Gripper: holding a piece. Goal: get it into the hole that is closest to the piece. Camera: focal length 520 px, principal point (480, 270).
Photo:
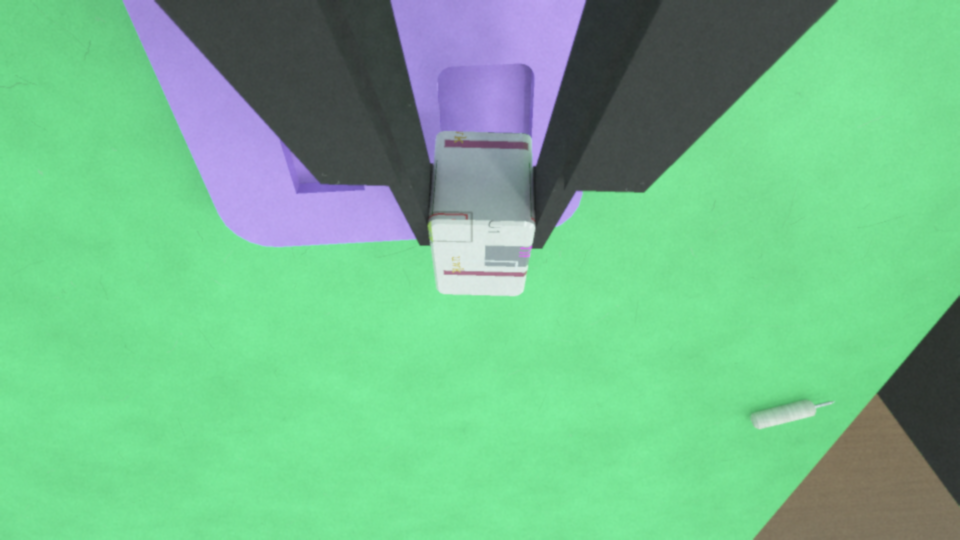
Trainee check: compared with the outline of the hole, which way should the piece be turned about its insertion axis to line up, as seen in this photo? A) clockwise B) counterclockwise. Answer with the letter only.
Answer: B

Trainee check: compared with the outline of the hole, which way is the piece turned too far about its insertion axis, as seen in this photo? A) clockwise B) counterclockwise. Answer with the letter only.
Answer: A

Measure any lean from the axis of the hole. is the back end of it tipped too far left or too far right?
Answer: left

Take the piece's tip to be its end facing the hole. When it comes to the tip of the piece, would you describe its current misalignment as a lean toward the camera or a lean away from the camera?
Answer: Toward

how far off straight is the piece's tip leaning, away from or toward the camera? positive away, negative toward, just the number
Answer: -17°

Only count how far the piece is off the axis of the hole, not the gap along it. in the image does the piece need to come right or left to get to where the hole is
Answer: right

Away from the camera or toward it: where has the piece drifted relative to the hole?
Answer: Away from it
